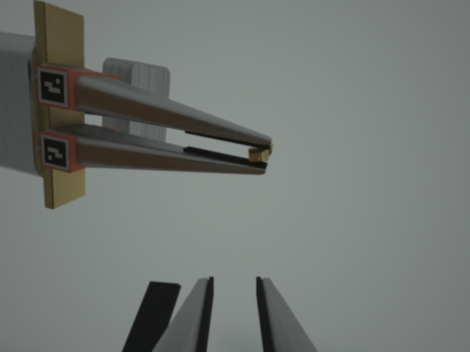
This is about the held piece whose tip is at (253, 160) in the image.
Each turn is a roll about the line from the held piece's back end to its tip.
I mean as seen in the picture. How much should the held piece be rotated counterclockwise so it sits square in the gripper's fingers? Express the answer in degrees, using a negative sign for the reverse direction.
-15
